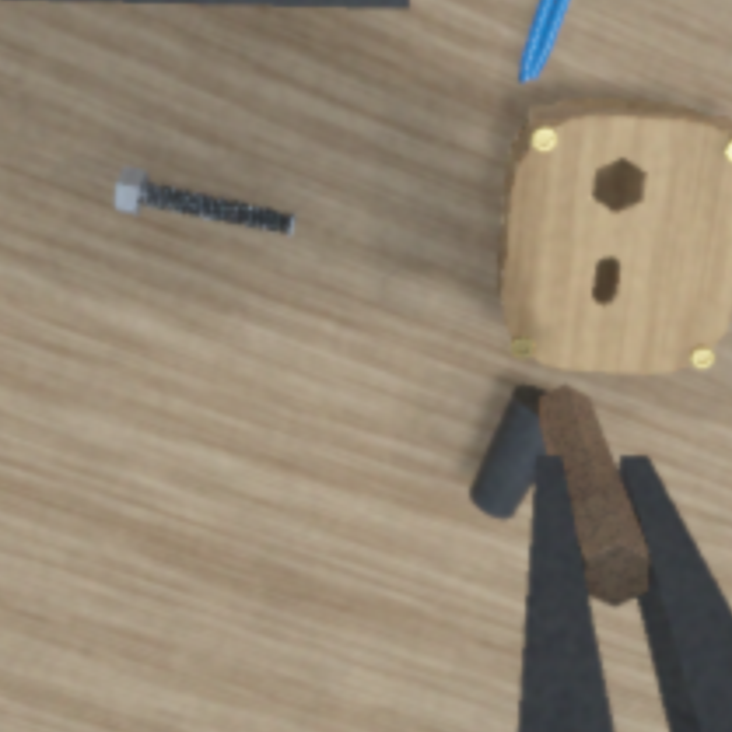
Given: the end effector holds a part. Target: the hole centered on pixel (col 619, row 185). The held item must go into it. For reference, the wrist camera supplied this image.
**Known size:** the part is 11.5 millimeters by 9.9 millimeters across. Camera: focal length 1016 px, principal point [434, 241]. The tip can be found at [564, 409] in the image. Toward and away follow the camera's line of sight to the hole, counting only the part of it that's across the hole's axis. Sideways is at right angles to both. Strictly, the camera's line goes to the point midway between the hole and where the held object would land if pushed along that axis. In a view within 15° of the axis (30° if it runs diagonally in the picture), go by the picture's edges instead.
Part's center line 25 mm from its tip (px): [583, 470]
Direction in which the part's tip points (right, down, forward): [-0.01, -0.27, 0.96]
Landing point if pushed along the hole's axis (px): [551, 359]
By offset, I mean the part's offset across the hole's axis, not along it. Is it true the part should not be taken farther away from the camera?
Yes
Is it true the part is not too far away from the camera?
No
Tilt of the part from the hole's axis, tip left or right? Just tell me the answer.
Left
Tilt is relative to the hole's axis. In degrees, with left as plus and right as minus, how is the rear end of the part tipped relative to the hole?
-2°
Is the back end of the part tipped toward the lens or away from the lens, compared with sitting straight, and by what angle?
Toward the lens, 4°
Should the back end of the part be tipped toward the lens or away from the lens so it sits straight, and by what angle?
Away from the lens, 4°
